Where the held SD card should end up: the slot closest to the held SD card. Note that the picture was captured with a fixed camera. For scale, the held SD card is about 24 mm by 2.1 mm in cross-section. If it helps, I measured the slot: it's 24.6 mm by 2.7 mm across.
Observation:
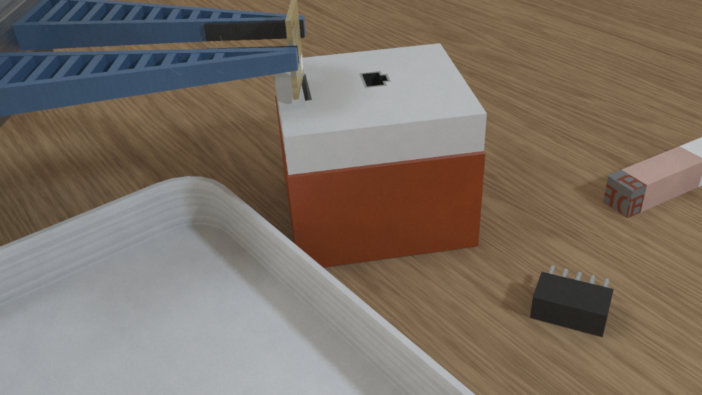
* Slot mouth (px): [305, 86]
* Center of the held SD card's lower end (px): [298, 86]
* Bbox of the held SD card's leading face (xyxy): [293, 73, 303, 100]
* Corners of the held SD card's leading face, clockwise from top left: [298, 73], [303, 73], [298, 100], [293, 100]
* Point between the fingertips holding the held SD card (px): [301, 41]
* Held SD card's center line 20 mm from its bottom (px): [294, 38]
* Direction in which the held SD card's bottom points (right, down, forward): [0.04, 0.81, 0.58]
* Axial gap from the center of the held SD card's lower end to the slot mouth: 3 mm
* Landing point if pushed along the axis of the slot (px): [299, 92]

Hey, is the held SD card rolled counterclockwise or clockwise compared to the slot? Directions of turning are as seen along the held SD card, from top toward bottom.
Clockwise

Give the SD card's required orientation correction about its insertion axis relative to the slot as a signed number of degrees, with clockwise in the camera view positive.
-10°

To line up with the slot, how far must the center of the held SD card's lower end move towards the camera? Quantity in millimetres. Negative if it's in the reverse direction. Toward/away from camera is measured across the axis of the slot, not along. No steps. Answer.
-4
